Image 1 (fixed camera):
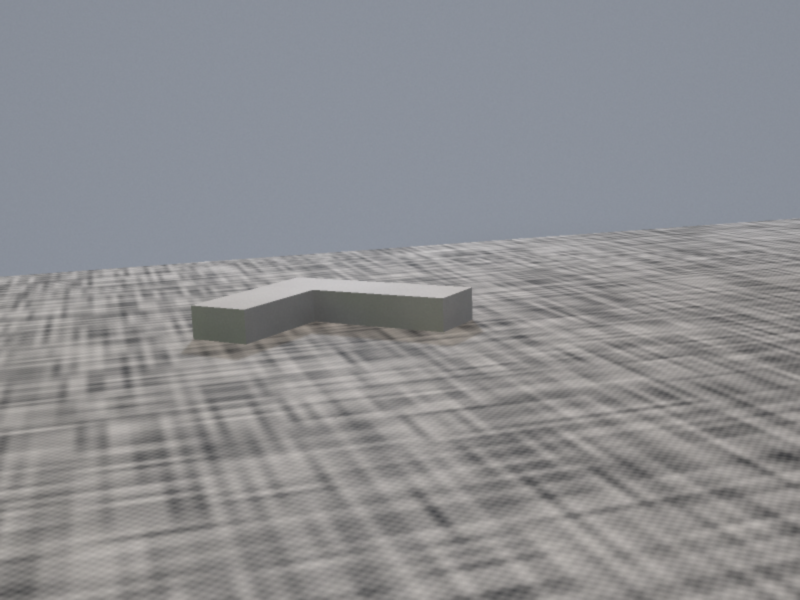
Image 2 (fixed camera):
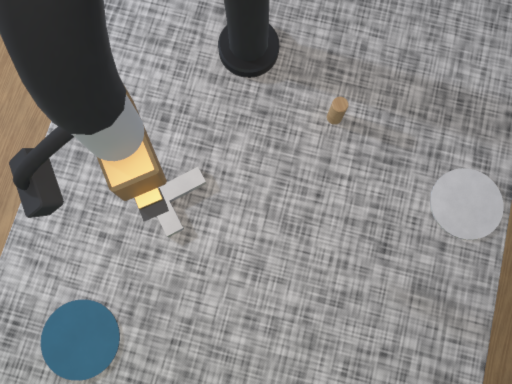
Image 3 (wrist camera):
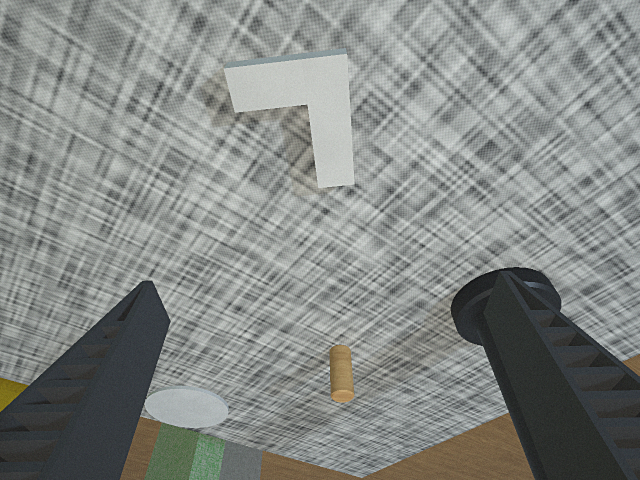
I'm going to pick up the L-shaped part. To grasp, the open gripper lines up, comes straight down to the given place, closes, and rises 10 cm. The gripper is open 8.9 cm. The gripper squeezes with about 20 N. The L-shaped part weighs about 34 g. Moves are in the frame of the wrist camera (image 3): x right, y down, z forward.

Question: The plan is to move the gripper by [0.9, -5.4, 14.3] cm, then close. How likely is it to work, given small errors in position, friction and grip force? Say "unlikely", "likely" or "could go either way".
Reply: unlikely

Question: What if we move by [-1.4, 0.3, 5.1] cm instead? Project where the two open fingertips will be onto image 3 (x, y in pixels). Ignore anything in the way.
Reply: [180, 287] and [399, 281]

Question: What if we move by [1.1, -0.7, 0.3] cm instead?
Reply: [205, 274] and [525, 265]

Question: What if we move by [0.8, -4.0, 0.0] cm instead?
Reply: [190, 154] and [520, 144]

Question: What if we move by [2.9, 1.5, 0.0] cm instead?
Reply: [269, 356] and [599, 348]

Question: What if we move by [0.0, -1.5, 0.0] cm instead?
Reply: [162, 245] and [491, 236]

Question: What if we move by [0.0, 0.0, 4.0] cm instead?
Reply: [205, 284] and [441, 278]

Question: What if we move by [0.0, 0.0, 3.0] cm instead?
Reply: [198, 287] and [451, 280]
